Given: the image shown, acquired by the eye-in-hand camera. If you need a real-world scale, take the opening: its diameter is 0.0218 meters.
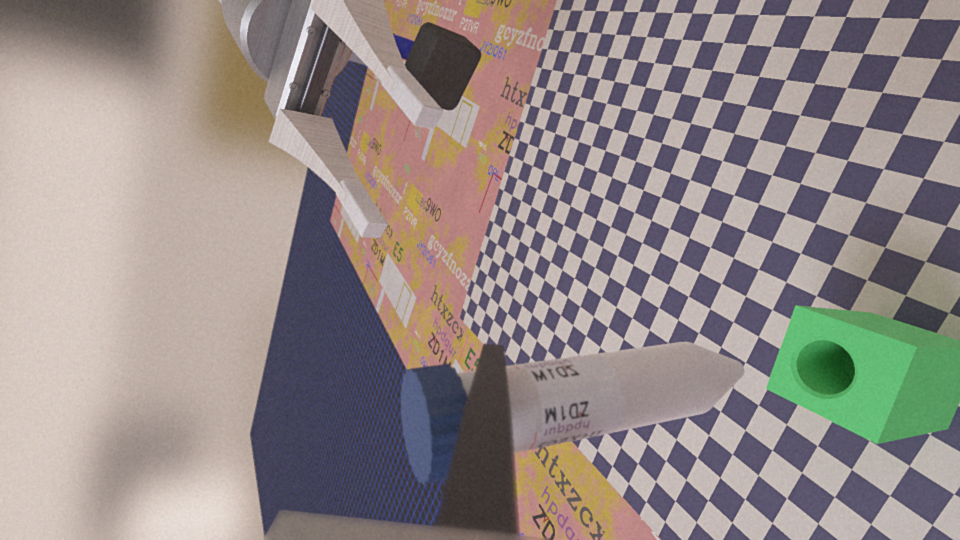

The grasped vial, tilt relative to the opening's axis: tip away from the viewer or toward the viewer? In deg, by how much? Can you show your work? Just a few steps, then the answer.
If it were straight, the grasped vial would be seen about 32° from end-on
It's seen about 43° from end-on
Its tail end leans 43 - 32 = 11° away from the viewer, so its tip points toward the viewer
So: 11° toward
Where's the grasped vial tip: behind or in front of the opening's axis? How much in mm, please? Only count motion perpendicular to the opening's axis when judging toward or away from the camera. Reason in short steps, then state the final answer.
Tip at (737, 369), opening at (822, 367)
Gap along the axis ≈ 76.1 mm
Pushed straight in, it lands at (850, 366)
Its miss has a component of 28.2 px toward the viewer
Scale that way ≈ 2.77 px/mm
Offset = 28.2 / 2.77 = 10.2 mm
So: 10.2 mm in front
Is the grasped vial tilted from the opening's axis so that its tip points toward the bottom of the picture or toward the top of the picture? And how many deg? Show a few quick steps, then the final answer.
Tip at (737, 369)
50 mm back along its center line: (603, 392)
If it were straight, that would be at (625, 372)
The difference has a component of 20.0 px toward the bottom of the picture
At about 3.84 px/mm, that's 20.0 / 3.84 = 5.2 mm
Its tail end leans asin(5.2 / 50) = 6° that way, so its tip points toward the top of the picture
So: 6° up
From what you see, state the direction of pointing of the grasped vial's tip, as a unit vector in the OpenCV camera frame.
[0.92, -0.05, 0.38]
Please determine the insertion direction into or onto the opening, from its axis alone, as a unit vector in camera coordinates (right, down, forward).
[0.84, 0.08, 0.53]
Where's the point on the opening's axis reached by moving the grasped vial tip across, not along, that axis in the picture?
(707, 370)
